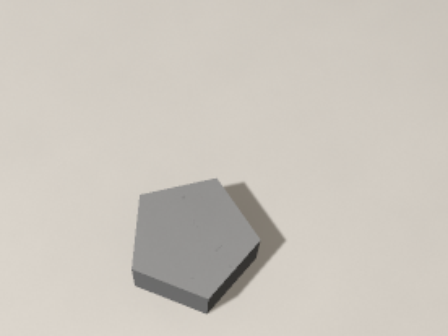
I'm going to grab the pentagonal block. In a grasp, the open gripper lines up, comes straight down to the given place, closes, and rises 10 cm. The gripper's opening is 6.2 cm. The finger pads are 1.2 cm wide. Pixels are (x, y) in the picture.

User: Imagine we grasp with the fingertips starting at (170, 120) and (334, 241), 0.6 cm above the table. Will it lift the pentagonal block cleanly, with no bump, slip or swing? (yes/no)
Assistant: no
